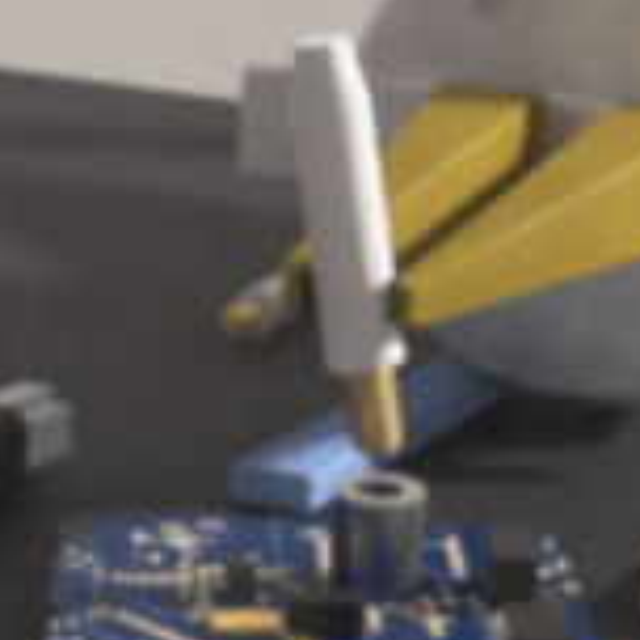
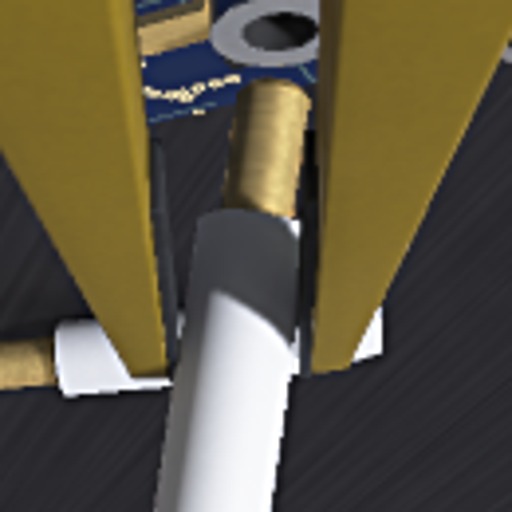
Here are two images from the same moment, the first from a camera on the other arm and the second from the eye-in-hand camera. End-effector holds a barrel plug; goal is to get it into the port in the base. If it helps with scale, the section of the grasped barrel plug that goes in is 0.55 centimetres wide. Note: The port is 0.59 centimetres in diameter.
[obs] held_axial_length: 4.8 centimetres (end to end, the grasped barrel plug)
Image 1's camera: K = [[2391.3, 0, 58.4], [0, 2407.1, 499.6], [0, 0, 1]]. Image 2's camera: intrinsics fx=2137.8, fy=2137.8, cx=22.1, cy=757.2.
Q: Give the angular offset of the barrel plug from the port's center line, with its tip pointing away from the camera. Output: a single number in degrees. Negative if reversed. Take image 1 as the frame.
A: 3

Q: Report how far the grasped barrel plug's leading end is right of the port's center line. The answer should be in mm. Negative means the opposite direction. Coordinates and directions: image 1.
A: -1

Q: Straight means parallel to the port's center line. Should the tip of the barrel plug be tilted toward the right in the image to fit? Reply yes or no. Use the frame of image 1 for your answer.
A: no

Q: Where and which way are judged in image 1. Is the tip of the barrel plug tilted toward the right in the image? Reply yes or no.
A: yes
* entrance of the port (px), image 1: [379, 489]
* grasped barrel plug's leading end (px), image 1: [377, 451]
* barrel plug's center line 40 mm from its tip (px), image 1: [329, 109]
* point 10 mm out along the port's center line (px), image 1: [385, 406]
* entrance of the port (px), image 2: [280, 31]
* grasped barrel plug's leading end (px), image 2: [274, 87]
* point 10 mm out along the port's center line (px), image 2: [284, 154]
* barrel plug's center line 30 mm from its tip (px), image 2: [217, 475]
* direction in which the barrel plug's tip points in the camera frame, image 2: [0.15, -0.99, 0.06]
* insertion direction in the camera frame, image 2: [-0.01, -0.98, 0.17]
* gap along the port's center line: 5 mm
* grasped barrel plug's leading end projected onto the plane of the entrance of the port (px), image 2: [272, 32]
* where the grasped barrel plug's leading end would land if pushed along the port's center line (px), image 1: [374, 488]
